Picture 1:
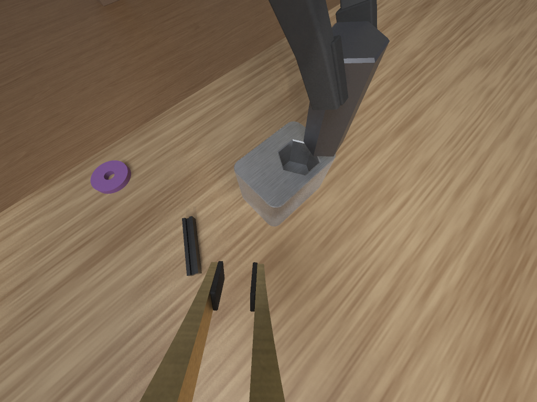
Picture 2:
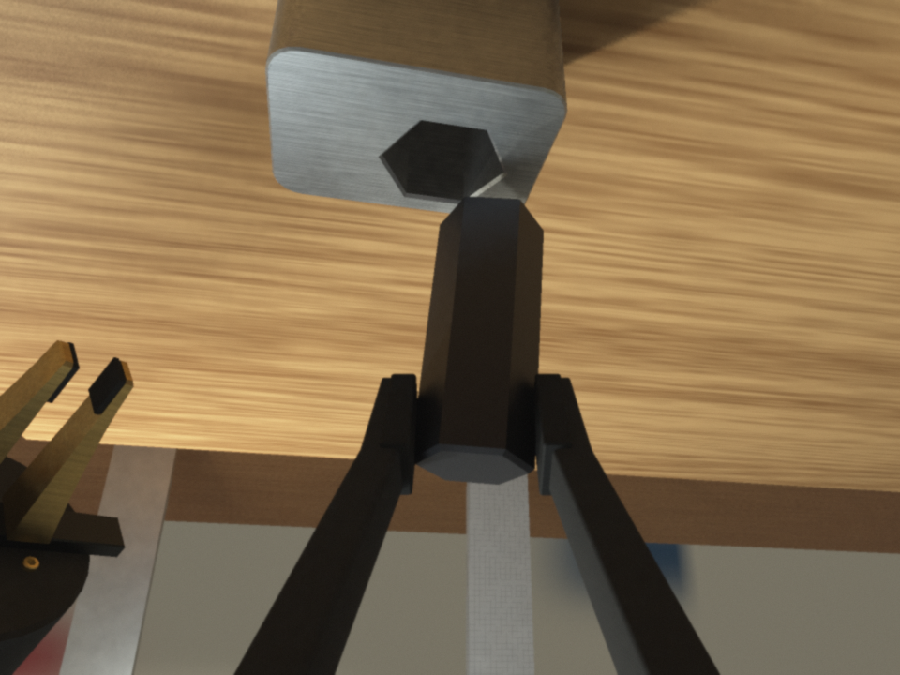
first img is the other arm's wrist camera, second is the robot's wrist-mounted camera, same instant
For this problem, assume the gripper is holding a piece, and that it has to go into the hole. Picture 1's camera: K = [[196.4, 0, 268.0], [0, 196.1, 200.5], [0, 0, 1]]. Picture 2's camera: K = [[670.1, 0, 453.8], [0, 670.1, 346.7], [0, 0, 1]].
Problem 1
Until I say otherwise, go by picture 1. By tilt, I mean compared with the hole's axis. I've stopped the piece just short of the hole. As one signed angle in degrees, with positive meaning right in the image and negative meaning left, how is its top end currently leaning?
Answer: -2.6°

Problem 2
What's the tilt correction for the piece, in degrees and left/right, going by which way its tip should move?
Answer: 2.6° left
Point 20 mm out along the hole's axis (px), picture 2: (442, 223)
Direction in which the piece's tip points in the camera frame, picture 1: [0.07, 0.34, 0.94]
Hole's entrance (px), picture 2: (444, 165)
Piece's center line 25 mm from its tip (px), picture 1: (329, 120)
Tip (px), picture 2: (491, 224)

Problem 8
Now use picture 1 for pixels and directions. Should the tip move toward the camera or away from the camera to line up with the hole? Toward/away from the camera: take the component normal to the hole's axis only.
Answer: Toward

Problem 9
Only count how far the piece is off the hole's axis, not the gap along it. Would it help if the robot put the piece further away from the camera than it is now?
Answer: No
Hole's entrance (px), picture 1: (298, 156)

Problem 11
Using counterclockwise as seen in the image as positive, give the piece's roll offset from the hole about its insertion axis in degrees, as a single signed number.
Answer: 12.8

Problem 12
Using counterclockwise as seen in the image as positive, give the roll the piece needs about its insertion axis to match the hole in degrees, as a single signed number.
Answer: -12.8
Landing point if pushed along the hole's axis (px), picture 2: (491, 192)
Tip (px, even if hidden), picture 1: (322, 142)
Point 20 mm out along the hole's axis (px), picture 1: (302, 140)
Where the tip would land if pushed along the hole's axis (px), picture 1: (319, 151)

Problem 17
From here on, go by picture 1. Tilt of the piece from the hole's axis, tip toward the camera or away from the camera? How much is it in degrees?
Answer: 3.9° away

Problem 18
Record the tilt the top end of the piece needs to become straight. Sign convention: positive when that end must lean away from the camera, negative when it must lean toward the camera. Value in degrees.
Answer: 3.9°
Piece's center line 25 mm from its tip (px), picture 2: (485, 296)

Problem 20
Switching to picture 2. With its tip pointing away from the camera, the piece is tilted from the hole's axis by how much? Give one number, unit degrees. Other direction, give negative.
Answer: 1.4
